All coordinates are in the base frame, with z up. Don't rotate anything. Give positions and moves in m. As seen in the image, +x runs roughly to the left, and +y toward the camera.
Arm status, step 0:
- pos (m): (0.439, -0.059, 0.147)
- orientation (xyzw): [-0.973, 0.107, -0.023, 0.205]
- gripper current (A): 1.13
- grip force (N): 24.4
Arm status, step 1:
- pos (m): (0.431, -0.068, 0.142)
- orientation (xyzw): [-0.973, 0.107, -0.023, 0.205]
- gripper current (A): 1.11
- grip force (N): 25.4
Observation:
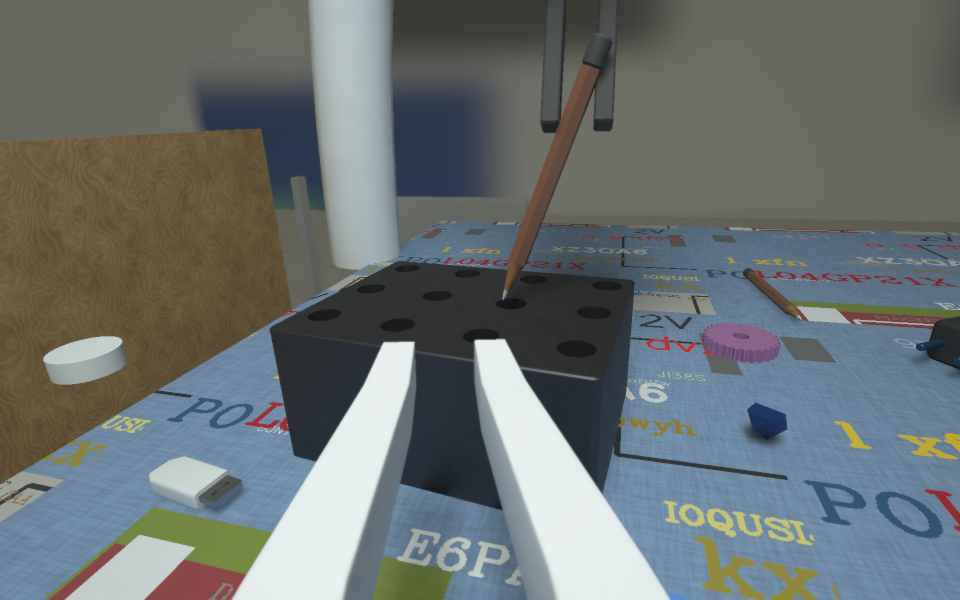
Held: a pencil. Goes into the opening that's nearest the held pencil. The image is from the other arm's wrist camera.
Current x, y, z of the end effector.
(0.431, -0.068, 0.142)
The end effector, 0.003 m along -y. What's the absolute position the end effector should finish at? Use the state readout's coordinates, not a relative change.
(0.431, -0.071, 0.142)
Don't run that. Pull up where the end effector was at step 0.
(0.439, -0.059, 0.147)
